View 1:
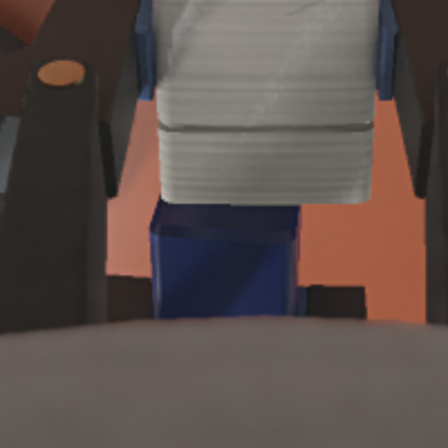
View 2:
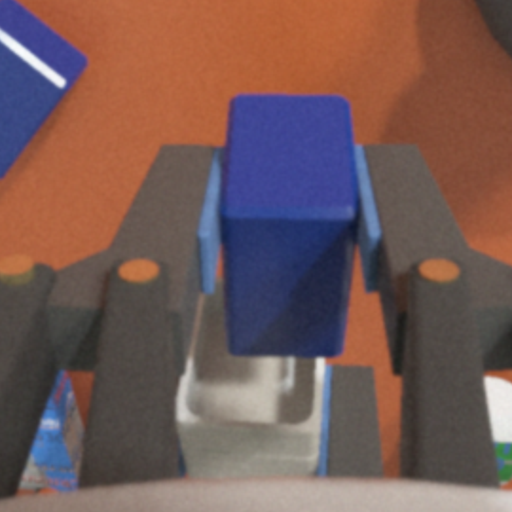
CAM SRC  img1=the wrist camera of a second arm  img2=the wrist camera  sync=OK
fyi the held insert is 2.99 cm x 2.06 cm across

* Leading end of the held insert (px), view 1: [231, 178]
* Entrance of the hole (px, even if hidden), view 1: [266, 139]
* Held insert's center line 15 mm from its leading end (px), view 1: [232, 258]
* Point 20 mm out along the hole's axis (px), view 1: [266, 254]
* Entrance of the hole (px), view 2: [256, 348]
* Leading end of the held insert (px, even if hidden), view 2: [285, 296]
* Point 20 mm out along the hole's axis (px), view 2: [253, 283]
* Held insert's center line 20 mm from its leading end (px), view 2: [287, 222]
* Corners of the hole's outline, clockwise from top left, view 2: [207, 280], [321, 287], [312, 425], [182, 415]
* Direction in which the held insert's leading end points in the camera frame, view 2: [-0.02, 0.84, 0.55]
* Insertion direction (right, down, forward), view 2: [0.00, 0.83, 0.56]
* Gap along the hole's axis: 9.7 mm
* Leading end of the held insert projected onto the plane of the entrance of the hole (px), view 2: [285, 327]
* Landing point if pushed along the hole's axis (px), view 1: [231, 121]
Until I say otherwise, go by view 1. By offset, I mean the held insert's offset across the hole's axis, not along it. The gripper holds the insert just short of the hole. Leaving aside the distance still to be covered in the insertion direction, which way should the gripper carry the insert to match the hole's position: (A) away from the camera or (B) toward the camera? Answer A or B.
B
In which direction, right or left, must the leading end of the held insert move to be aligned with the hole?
Right
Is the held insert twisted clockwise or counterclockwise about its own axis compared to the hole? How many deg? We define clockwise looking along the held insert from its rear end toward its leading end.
4° counterclockwise
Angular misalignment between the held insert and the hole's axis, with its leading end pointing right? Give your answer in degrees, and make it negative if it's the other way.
1
